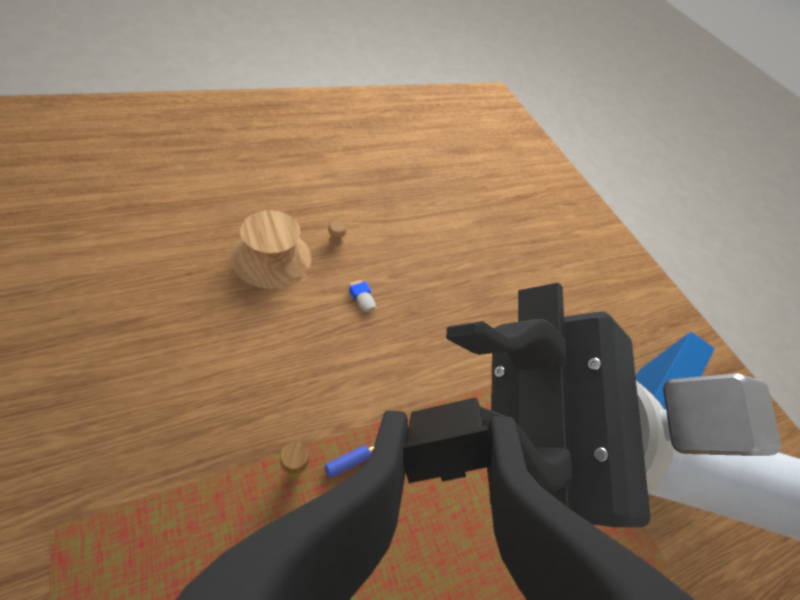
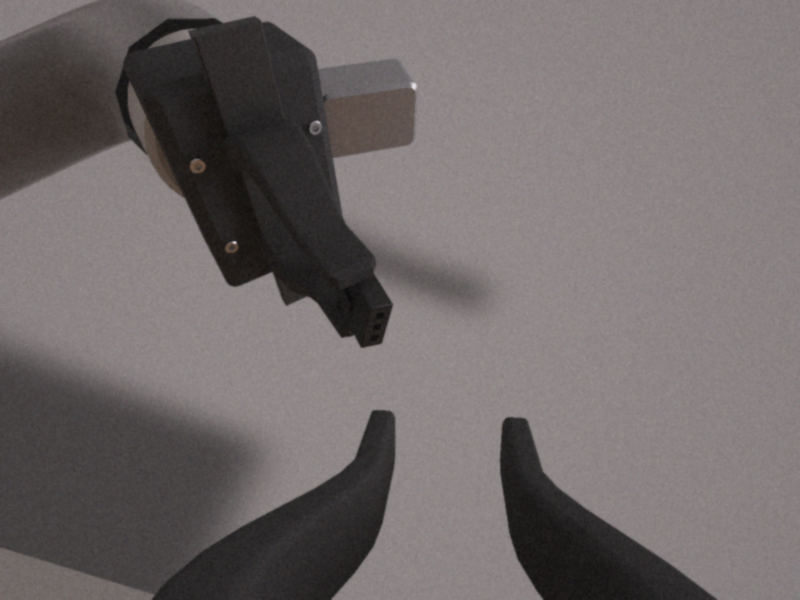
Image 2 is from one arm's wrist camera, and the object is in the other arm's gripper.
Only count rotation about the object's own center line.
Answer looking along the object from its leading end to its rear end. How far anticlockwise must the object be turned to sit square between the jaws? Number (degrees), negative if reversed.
16

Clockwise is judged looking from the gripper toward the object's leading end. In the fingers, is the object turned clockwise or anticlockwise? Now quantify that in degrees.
anticlockwise, 16°

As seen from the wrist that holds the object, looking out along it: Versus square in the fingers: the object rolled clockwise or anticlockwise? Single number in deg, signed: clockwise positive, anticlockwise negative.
-16
